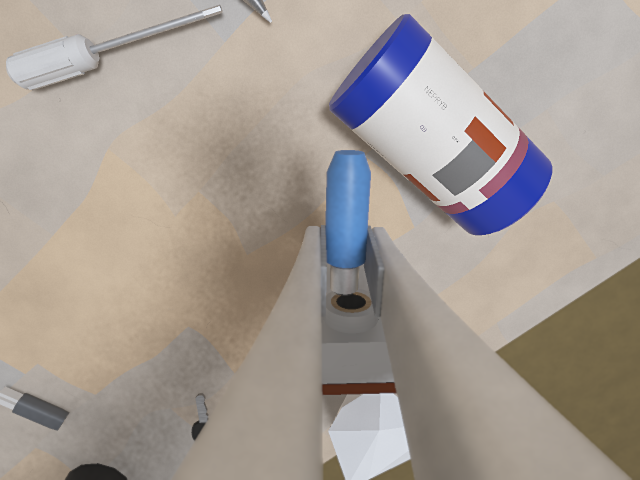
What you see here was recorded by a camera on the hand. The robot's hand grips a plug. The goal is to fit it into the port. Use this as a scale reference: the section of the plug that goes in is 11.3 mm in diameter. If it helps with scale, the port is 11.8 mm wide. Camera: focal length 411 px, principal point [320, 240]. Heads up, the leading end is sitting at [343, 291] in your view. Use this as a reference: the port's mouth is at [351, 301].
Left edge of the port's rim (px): [336, 301]
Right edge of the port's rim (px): [366, 302]
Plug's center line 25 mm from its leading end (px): [346, 232]
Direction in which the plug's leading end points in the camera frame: [-0.02, 0.93, 0.38]
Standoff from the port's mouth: 3.3 mm
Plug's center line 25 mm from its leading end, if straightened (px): [344, 232]
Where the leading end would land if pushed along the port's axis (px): [343, 298]
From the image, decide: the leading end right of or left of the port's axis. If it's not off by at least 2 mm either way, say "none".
Left
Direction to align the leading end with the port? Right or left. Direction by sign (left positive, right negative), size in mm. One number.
-3.0
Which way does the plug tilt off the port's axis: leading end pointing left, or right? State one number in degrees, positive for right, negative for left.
-1
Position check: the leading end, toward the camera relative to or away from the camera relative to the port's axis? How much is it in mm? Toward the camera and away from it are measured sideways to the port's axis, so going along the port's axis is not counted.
Away, 2.4 mm
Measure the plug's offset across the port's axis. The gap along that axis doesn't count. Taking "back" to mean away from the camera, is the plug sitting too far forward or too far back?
too far back
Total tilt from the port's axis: 1°
